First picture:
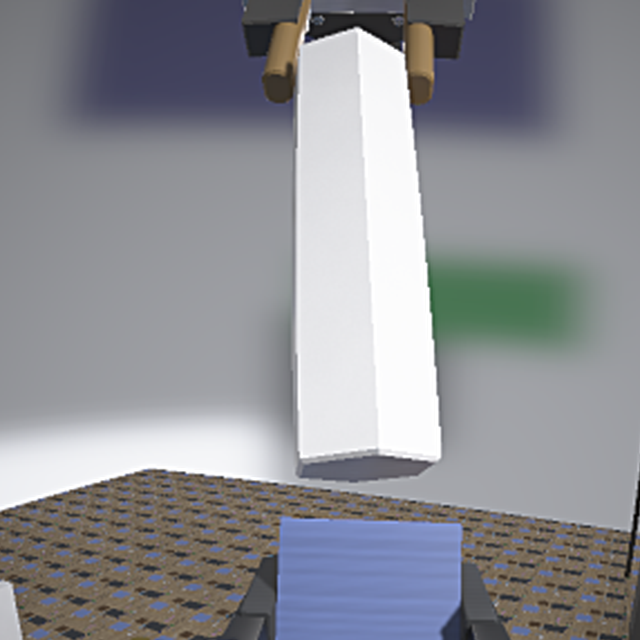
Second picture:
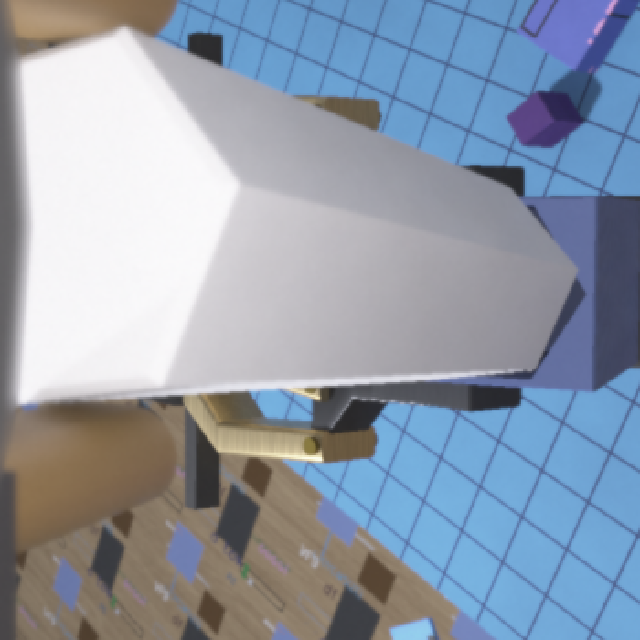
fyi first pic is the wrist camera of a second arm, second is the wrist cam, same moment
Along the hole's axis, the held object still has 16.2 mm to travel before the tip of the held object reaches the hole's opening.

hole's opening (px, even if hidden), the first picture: (370, 533)
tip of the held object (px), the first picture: (365, 470)
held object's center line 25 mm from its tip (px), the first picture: (360, 376)
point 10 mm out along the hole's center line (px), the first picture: (371, 493)
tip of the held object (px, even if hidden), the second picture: (470, 285)
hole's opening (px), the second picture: (480, 291)
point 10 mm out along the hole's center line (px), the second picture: (468, 293)
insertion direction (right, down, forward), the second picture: [0.53, -0.03, 0.85]
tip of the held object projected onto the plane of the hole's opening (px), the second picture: (490, 282)
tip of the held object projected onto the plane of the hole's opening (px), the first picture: (363, 534)

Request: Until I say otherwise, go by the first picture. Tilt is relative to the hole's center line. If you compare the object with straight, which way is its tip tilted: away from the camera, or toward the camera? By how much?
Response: Away from the camera, 2 degrees

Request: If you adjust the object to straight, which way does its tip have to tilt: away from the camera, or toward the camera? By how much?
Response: Toward the camera, 2 degrees

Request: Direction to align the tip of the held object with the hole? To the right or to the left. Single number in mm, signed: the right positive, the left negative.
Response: 2

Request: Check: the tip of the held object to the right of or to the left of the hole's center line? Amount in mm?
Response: 2 mm left

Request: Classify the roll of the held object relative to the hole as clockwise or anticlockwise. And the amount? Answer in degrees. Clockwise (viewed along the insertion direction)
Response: 10 deg anticlockwise

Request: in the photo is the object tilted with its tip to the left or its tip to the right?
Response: right

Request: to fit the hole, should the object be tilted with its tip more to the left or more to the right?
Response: left

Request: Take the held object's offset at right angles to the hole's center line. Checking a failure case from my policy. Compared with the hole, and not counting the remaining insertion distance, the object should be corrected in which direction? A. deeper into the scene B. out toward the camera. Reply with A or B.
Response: B

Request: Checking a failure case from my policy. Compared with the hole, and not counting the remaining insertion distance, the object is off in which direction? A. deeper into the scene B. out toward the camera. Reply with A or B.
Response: A

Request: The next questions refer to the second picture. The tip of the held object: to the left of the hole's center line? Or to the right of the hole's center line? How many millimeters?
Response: 2 mm right

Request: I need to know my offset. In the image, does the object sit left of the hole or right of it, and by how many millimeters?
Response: Right of it, 2 mm
